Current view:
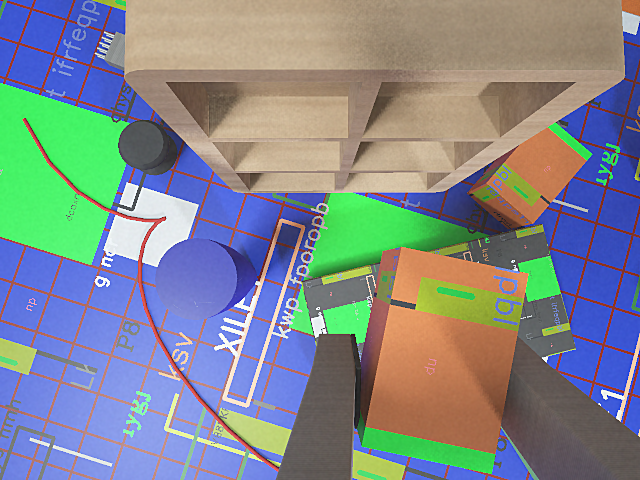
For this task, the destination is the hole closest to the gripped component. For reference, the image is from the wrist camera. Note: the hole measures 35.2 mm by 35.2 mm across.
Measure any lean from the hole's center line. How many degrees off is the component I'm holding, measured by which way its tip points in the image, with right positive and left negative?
12.0°

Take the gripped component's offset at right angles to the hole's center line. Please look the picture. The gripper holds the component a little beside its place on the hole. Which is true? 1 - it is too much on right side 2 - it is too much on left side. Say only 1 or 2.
1
